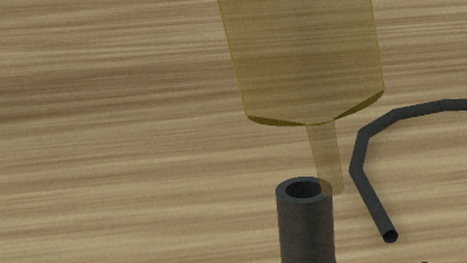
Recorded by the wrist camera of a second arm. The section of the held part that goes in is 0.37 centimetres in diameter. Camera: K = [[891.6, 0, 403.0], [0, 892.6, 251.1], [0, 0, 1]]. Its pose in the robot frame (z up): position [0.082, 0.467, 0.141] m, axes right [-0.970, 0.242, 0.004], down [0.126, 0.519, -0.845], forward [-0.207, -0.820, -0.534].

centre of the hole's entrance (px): (303, 189)
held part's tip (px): (333, 190)
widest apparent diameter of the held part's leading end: 23 px
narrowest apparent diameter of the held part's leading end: 10 px
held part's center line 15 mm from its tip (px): (311, 81)
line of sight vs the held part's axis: 65°
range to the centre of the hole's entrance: 12.4 cm
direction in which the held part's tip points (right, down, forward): [0.14, 0.85, 0.50]
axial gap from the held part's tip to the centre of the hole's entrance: 3.1 mm
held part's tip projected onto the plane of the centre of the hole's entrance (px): (334, 211)
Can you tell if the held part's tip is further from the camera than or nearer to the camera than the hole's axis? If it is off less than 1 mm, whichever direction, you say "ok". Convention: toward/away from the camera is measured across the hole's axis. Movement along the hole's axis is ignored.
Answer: nearer
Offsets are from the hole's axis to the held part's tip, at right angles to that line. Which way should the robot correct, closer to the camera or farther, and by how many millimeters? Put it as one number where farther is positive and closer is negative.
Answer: +6.5 mm
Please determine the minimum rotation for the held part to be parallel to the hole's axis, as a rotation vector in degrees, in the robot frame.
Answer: [-4, -7, 0]
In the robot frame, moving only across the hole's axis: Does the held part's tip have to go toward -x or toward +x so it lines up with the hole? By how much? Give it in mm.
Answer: 3.0 mm +x
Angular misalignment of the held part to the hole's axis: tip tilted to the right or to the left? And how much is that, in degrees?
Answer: 8° right
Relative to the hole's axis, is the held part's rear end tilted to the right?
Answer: no
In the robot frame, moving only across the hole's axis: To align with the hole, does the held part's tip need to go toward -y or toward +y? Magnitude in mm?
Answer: 7.0 mm -y
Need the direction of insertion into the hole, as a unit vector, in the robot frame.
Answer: [0.00, 0.00, -1.00]
